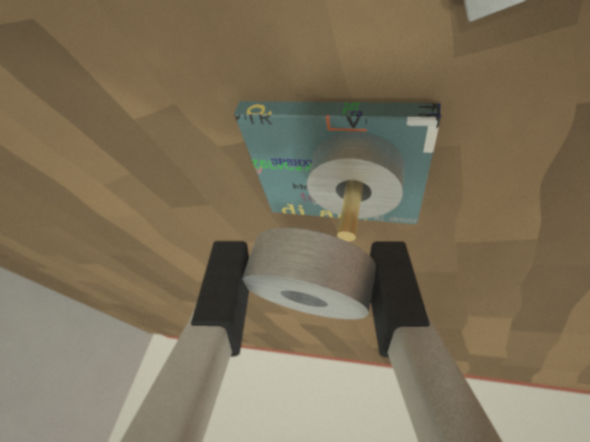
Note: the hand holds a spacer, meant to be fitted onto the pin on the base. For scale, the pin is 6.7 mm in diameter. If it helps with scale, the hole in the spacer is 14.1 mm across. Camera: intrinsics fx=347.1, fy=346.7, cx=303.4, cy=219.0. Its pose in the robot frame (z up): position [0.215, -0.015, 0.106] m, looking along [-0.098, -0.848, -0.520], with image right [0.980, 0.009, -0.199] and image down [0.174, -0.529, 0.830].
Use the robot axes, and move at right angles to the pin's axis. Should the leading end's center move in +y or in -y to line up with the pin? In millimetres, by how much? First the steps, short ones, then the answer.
Move right ≈ 9.1 mm, along [1.00, -0.01, 0.00]
Move away from the camera ≈ 13.9 mm, along [-0.01, -1.00, 0.00]
y: 9.1 × -0.01 + 13.9 × -1.0 = -14.0 mm
Answer: 14.0 mm -y
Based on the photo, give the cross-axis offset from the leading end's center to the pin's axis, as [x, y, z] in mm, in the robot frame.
[9.0, -14.0, 0.0]
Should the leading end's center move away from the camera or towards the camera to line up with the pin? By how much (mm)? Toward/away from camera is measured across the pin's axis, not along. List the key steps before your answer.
Leading end at x=314, y=255, pin at x=346, y=236
Gap along the axis ≈ 16.8 mm
Pushed straight on, it lands at x=324, y=210
Its miss has a component of 21.2 px towards the camera
Scale that way ≈ 1.52 px/mm
Offset = 21.2 / 1.52 = 13.9 mm
Answer: 13.9 mm away
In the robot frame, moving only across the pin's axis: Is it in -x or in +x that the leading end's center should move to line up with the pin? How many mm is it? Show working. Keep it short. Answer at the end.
Move right ≈ 9.1 mm, along [1.00, -0.01, 0.00]
Move away from the camera ≈ 13.9 mm, along [-0.01, -1.00, 0.00]
x: 9.1 × 1.0 + 13.9 × -0.01 = 9.0 mm
Answer: 9.0 mm +x
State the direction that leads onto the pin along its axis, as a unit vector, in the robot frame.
[0.00, 0.00, -1.00]
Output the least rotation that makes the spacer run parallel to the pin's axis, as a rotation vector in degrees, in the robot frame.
[-6, 3, 0]
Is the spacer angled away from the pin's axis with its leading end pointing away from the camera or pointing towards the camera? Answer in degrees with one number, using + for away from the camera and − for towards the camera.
-6
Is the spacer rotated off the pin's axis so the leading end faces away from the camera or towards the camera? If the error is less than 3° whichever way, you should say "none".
towards
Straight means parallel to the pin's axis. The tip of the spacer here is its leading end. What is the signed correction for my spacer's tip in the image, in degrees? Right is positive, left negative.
-3°
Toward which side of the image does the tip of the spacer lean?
Right
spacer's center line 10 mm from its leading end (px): x=306, y=287
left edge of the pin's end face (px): x=337, y=234
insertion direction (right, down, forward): [0.20, -0.83, 0.52]
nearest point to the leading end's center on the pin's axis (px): x=339, y=279
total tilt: 6°
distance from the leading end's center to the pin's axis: 16.6 mm
